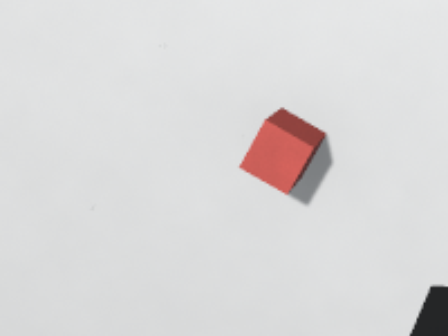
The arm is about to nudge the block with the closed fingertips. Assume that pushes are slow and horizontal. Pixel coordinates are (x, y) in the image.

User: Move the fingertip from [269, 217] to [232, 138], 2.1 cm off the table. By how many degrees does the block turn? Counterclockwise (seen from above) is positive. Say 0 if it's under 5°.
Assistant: -30
